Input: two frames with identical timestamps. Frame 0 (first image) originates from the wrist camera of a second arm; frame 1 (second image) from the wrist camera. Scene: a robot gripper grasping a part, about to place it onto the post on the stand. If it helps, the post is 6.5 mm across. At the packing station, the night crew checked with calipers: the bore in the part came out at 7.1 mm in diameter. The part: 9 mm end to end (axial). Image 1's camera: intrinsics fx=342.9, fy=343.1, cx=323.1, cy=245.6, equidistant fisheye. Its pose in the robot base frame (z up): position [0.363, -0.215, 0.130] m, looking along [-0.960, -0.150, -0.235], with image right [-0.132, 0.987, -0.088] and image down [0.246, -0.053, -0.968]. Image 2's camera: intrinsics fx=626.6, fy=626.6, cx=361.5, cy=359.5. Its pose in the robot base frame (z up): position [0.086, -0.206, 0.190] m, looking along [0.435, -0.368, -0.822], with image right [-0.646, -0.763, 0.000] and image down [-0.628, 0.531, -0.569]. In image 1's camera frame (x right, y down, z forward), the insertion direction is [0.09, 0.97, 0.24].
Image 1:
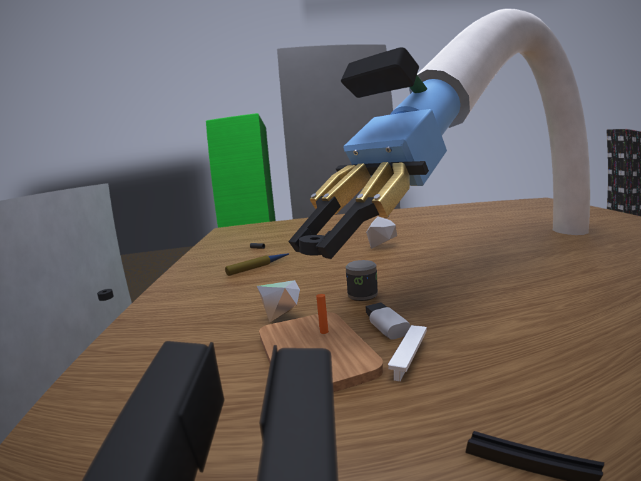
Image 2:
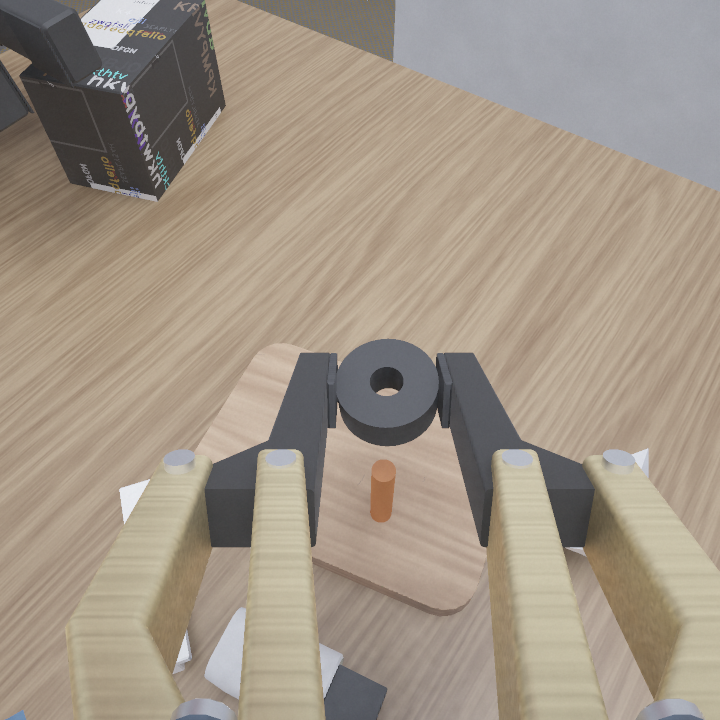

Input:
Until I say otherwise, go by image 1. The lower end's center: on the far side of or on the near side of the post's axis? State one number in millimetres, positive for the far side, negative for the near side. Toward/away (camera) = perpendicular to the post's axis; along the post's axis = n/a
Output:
-0.6
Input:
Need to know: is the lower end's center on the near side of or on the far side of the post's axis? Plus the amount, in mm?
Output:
near side, 0.6 mm
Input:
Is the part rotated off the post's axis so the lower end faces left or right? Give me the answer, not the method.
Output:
left
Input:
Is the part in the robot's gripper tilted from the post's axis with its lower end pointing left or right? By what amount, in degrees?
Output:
left, 4°
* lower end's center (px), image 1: (315, 251)
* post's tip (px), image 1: (320, 295)
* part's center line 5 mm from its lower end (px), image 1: (314, 244)
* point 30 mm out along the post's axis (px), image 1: (316, 255)
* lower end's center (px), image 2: (388, 402)
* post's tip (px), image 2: (383, 470)
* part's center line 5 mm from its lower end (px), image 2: (387, 390)
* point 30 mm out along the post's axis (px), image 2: (387, 413)
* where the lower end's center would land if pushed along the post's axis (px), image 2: (383, 467)
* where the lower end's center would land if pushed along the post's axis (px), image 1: (319, 295)
